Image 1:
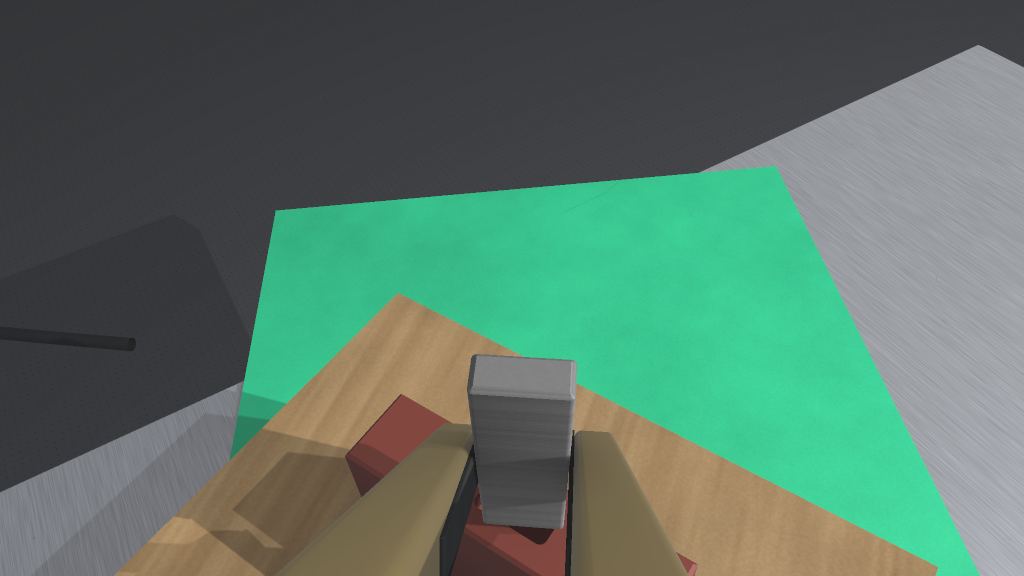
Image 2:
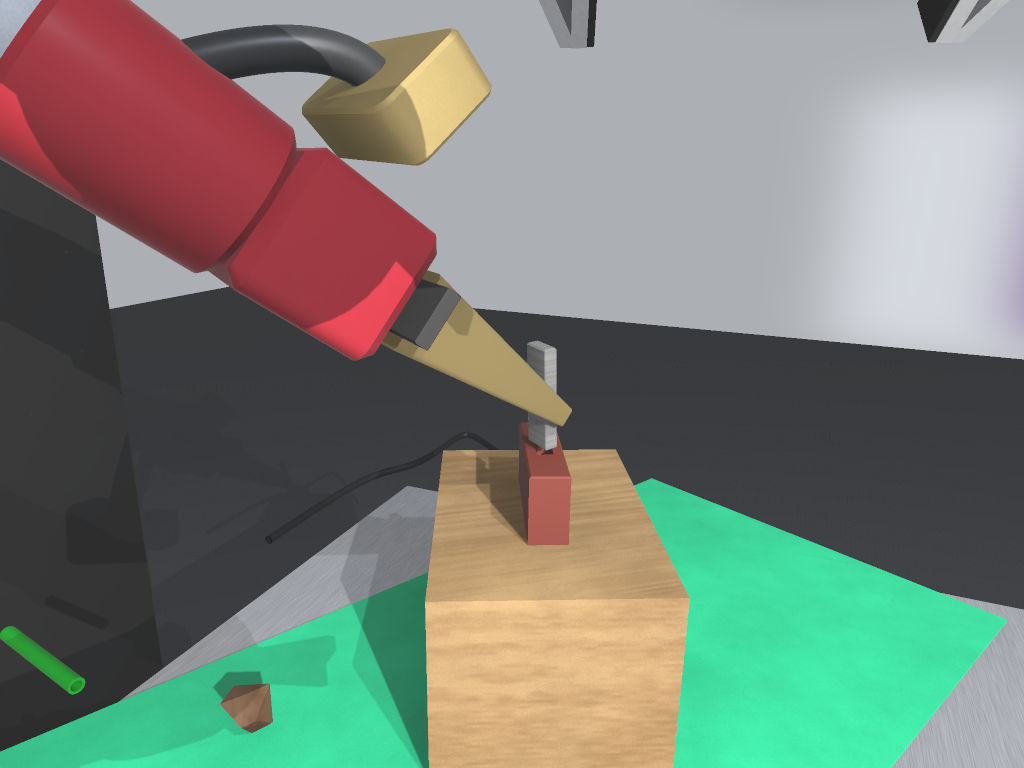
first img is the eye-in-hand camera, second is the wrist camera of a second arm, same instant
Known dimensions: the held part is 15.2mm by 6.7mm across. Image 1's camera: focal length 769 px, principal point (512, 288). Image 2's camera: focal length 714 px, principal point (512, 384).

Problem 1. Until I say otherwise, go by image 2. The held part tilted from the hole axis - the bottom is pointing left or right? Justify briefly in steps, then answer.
Bottom at (542, 444)
30 mm back along its center line: (541, 385)
If it were straight, that would be at (544, 383)
The difference has a component of 2.4 px left
At about 2.16 px/mm, that's 2.4 / 2.16 = 1.1 mm
Its rear end leans asin(1.1 / 30) = 2° that way, so its bottom points right
Answer: right
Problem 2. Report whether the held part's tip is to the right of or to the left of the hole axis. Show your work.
Bottom at (542, 444), hole at (543, 448)
Gap along the axis ≈ 2.8 mm
Pushed straight in, it lands at (542, 449)
Its miss has a component of 1.3 px left
Scale that way ≈ 2.09 px/mm
Offset = 1.3 / 2.09 = 0.6 mm
Answer: left
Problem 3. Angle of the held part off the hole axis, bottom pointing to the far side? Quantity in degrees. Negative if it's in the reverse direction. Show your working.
If it were straight, the held part would be seen about 69° from end-on
It's seen about 65° from end-on
Its rear end leans 69 - 65 = 4° to the near side, so its bottom points to the far side
Answer: 4
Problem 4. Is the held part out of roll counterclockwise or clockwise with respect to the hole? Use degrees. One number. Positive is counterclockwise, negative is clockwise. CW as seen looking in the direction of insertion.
29
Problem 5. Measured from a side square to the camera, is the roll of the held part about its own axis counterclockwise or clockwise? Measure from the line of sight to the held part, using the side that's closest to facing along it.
counterclockwise
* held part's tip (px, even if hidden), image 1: (524, 511)
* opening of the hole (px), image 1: (517, 508)
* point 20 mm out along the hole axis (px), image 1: (512, 456)
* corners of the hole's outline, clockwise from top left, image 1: (494, 472), (564, 513), (542, 547), (470, 503)
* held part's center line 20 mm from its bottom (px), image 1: (523, 465)
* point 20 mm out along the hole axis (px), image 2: (544, 408)
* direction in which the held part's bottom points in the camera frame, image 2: [0.03, 0.94, 0.35]
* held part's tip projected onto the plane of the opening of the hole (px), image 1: (524, 517)
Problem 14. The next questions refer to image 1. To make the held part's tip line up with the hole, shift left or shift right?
left
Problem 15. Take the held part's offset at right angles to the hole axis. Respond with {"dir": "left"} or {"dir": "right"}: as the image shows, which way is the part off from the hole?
{"dir": "right"}
